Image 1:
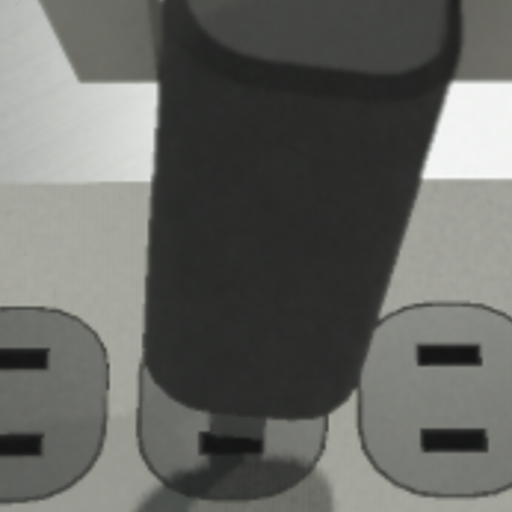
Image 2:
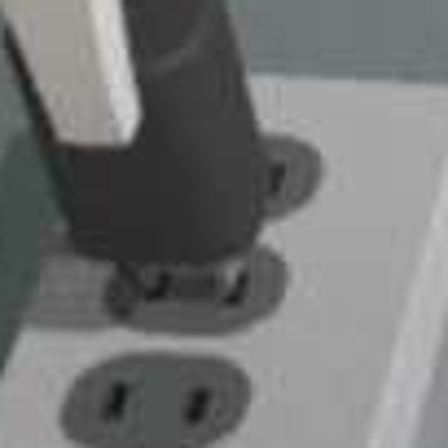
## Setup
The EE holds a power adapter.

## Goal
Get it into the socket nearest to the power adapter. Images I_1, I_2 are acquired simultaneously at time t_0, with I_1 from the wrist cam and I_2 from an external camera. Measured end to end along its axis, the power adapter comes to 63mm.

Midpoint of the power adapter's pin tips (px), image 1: (237, 388)
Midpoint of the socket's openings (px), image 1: (232, 399)
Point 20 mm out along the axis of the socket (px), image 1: (223, 287)
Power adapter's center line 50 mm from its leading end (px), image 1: (296, 60)
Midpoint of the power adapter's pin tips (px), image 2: (192, 278)
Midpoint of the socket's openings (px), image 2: (196, 286)
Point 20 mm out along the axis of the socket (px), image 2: (181, 191)
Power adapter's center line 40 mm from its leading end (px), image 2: (141, 110)
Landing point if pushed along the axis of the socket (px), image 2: (194, 289)
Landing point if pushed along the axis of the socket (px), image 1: (238, 399)
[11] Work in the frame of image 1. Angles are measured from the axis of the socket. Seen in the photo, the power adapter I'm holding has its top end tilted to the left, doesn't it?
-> No
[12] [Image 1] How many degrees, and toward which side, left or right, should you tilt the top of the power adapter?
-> 8 degrees, left
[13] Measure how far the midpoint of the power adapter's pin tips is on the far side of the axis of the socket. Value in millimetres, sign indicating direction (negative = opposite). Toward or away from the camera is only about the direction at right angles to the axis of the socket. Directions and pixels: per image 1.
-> -0.1
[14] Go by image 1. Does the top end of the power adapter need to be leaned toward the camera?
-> No
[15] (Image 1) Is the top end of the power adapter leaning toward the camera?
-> Yes
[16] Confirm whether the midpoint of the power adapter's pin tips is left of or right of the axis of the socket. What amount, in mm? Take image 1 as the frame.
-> Right, 0.7 mm
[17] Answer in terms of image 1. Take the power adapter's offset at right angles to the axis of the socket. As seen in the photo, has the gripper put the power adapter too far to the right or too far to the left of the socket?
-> It has put it too far to the right.
